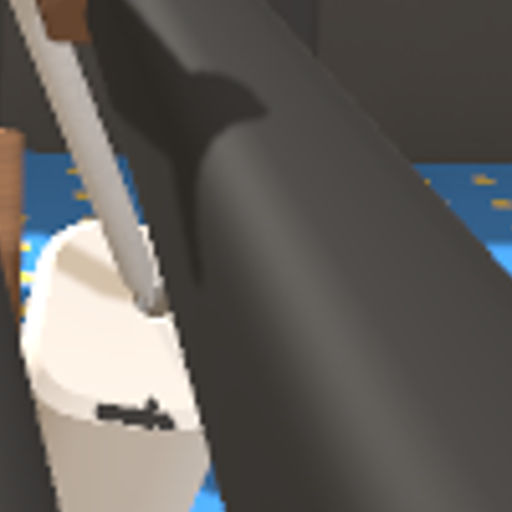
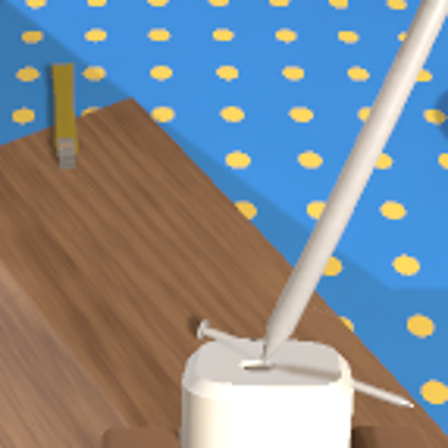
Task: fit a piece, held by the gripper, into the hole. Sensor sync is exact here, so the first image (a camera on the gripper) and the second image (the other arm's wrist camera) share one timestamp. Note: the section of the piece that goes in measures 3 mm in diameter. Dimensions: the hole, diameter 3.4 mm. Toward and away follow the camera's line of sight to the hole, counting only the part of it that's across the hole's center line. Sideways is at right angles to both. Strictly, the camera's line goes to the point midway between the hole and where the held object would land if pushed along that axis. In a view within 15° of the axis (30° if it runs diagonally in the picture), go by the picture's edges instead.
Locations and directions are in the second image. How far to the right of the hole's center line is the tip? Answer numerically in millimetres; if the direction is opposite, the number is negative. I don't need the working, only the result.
0.5
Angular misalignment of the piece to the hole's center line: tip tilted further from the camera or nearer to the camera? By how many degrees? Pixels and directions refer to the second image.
Further, 5 deg
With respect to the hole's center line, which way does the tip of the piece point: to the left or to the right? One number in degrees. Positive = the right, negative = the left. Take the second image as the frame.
-23
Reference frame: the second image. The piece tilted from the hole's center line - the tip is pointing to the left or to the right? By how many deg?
Left, 23 deg
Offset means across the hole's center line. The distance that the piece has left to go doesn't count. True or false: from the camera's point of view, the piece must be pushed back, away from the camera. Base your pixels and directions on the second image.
False
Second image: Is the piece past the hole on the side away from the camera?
Yes
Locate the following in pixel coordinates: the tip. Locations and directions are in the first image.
(150, 304)
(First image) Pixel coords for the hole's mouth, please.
(157, 299)
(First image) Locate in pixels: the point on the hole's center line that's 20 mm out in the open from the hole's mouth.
(197, 164)
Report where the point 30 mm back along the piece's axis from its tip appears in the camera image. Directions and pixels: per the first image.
(57, 64)
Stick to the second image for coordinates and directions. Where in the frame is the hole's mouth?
(258, 365)
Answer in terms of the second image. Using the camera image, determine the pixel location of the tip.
(262, 361)
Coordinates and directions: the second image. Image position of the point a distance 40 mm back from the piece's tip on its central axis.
(418, 40)
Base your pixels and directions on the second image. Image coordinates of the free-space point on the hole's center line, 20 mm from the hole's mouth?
(263, 190)
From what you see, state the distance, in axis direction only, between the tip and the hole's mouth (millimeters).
0.2 mm
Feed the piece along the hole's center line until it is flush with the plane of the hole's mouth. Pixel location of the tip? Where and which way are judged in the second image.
(262, 363)
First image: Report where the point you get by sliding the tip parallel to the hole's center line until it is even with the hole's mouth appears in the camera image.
(150, 306)
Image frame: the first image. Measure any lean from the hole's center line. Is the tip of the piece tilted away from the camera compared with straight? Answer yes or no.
no
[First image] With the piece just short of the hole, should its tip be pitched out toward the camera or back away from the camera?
Back away from the camera
